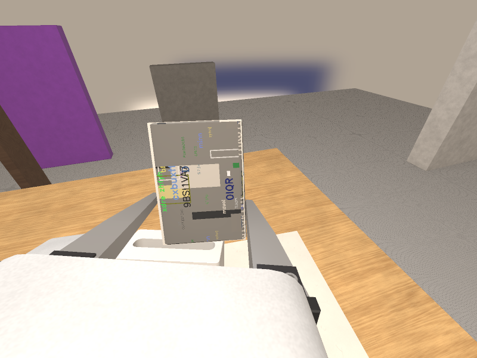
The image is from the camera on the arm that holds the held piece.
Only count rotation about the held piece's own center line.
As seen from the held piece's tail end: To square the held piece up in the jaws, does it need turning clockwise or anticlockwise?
clockwise
